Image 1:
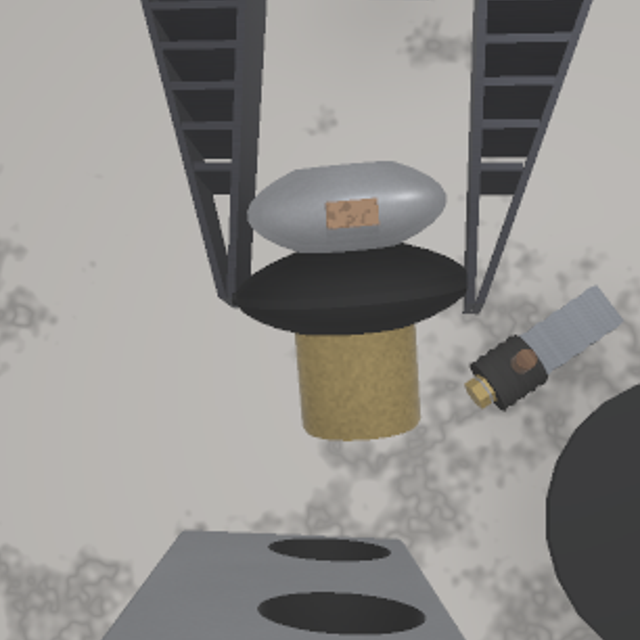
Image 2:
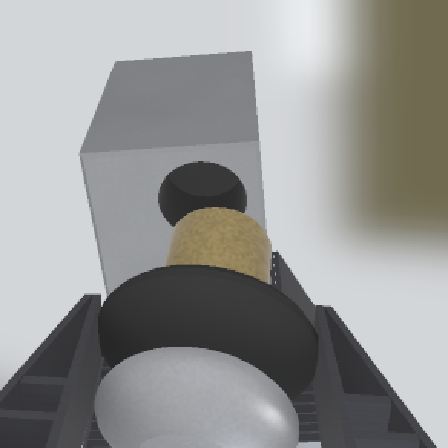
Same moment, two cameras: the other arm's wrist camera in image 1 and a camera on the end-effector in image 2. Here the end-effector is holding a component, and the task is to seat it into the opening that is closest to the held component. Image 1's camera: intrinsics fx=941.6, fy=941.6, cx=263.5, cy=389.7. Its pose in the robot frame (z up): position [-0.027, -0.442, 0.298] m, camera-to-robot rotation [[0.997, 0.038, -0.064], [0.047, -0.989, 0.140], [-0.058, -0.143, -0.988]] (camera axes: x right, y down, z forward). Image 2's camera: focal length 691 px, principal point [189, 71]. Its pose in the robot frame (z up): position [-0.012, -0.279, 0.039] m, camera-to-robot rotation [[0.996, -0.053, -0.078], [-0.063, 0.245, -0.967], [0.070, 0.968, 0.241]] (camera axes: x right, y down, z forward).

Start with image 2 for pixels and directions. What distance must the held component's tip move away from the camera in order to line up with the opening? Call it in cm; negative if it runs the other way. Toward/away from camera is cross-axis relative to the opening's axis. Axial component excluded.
0.48
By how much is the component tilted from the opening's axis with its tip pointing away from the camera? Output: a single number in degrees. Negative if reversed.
-12
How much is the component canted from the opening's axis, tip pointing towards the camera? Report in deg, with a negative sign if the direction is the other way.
12
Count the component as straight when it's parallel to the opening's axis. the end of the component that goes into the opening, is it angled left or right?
right
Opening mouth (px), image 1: [329, 549]
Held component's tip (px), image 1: [361, 425]
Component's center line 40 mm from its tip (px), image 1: [346, 218]
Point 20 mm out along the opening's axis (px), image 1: [333, 444]
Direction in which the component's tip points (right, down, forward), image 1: [0.09, 0.98, 0.20]
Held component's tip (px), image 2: [221, 241]
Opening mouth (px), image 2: [202, 200]
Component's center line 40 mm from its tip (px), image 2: [196, 410]
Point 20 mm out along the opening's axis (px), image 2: [199, 248]
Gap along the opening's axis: 2.36 cm
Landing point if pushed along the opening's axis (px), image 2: [222, 185]
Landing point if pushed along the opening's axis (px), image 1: [356, 546]
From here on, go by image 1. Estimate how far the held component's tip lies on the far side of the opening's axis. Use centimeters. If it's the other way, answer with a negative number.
0.44
